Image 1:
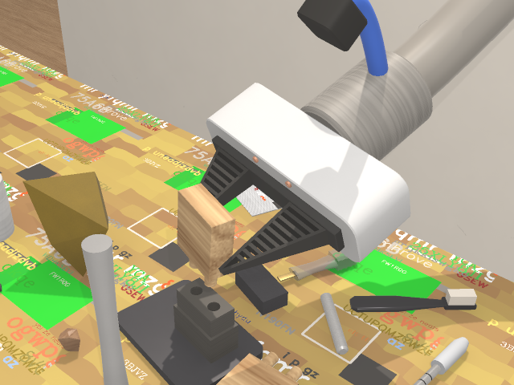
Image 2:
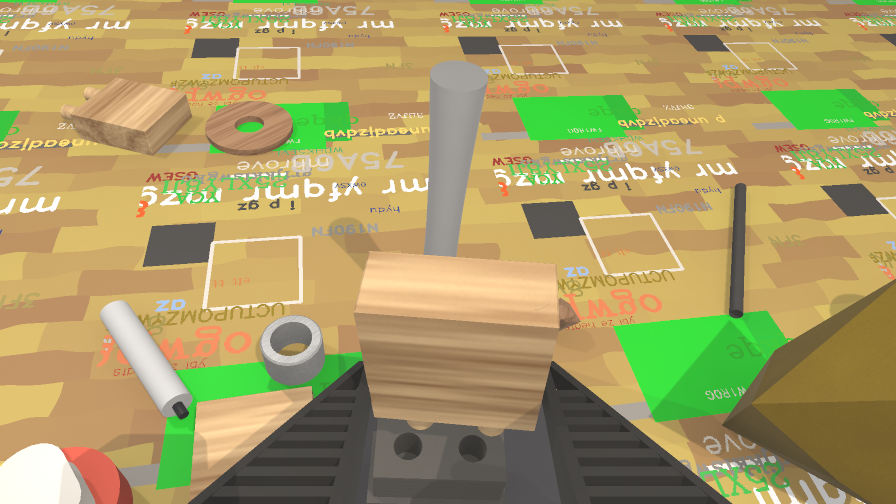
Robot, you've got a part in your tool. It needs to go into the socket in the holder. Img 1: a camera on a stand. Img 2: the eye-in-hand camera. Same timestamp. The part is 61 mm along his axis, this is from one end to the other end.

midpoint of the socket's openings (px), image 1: (205, 298)
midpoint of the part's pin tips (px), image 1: (202, 274)
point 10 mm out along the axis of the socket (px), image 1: (204, 287)
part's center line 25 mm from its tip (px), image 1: (204, 246)
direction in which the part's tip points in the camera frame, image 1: [-0.08, 0.79, 0.60]
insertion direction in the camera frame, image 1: [-0.02, 0.83, 0.56]
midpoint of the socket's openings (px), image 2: (440, 447)
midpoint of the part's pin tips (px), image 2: (455, 420)
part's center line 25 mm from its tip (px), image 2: (456, 375)
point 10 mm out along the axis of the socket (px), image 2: (442, 432)
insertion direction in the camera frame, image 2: [-0.08, 0.68, 0.73]
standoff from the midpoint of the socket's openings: 19.9 mm
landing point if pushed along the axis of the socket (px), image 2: (450, 449)
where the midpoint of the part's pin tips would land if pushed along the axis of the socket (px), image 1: (203, 295)

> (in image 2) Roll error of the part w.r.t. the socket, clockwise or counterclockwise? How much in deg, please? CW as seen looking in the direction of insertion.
5 deg clockwise

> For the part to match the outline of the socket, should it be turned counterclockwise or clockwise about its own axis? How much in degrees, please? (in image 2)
5 deg counterclockwise

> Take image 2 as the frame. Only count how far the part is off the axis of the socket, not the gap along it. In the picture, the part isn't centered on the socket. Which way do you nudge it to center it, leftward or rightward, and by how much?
Leftward, 3.1 mm

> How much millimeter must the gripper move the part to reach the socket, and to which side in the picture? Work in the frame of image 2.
3.1 mm to the left

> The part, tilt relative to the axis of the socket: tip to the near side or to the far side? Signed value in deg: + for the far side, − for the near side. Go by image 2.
1

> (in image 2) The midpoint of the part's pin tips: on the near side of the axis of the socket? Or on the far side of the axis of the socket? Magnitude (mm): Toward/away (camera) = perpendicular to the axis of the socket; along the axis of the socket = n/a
0.3 mm to the near side

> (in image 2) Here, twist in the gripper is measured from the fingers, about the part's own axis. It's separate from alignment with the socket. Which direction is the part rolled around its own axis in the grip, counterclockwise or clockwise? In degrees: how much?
5 deg clockwise

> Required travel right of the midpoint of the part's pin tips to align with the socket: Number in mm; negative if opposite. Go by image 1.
1.1

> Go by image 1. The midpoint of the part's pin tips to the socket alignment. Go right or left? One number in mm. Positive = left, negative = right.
-1.1
